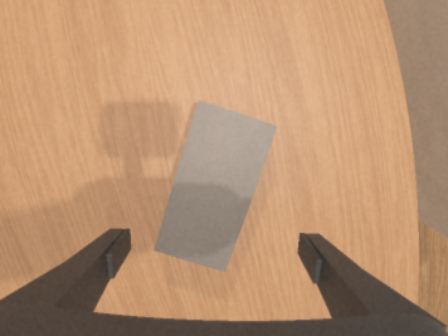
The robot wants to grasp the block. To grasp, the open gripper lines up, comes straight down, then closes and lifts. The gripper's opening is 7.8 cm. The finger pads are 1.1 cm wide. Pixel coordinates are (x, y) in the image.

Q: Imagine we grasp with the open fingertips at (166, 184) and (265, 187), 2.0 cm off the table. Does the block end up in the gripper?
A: Yes.
